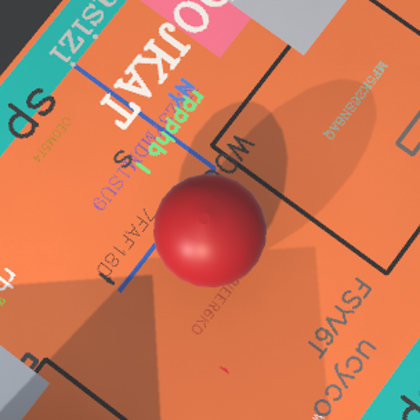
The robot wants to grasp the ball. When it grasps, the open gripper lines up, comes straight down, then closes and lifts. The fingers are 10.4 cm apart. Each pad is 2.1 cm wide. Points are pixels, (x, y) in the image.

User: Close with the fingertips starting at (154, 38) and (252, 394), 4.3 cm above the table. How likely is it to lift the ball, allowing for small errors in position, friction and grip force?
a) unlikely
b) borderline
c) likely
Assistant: a
